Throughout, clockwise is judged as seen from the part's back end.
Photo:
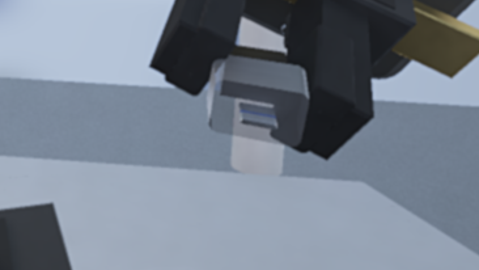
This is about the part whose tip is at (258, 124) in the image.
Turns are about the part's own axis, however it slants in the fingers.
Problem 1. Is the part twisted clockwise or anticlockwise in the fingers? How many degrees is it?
21° clockwise
